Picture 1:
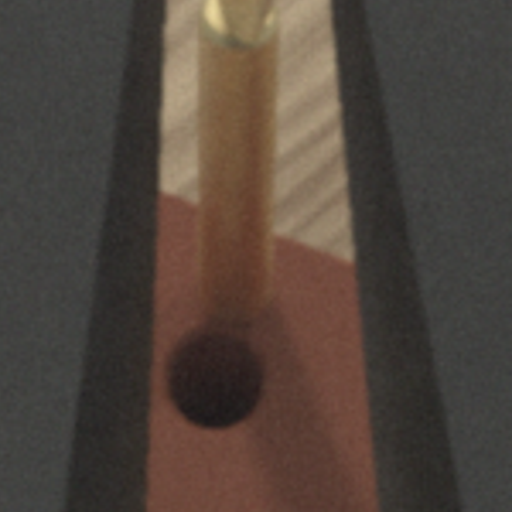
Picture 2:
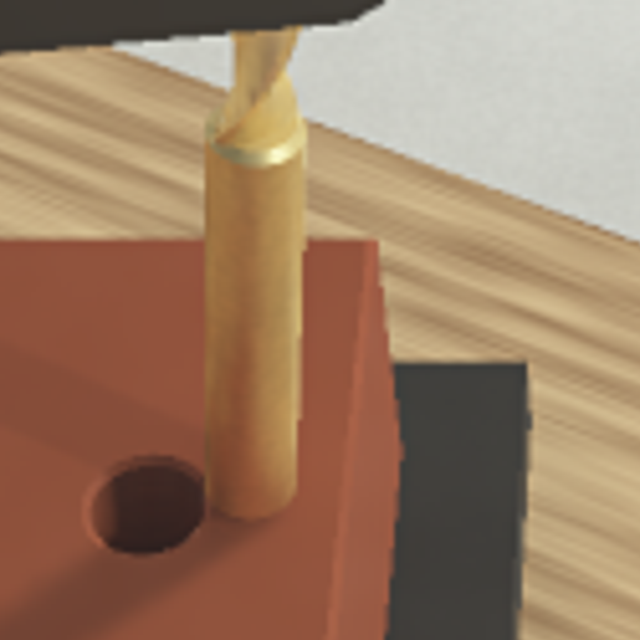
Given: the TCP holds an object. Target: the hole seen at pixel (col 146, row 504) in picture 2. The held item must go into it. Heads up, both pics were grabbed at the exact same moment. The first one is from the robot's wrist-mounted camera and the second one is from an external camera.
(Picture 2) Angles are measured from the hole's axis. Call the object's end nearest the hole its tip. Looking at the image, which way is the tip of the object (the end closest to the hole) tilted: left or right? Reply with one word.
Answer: left

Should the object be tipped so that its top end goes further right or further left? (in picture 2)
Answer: left

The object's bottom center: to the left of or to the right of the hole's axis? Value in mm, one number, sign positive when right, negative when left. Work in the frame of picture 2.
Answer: 6.2

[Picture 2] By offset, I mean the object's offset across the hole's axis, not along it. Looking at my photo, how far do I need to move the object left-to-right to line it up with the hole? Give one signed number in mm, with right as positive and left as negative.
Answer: -6.2 mm

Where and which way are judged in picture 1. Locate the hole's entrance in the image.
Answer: (215, 378)

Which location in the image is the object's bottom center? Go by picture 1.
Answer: (235, 292)

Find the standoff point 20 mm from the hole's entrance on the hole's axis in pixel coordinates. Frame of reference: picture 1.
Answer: (207, 229)

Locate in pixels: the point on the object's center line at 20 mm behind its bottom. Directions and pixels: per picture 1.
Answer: (237, 113)

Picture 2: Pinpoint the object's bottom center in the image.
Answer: (249, 489)

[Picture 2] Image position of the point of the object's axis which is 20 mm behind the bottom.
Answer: (253, 255)

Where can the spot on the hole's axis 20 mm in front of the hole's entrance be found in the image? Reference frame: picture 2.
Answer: (102, 273)

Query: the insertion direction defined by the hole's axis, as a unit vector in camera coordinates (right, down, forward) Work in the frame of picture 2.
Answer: [0.04, 0.71, 0.71]

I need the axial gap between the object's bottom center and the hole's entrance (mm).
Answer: 0.4

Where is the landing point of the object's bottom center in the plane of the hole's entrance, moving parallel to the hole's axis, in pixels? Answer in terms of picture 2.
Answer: (250, 493)

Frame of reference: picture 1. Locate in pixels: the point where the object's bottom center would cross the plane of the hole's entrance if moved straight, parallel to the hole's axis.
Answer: (235, 295)

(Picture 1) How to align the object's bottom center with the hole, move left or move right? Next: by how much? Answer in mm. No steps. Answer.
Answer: 1.8 mm left
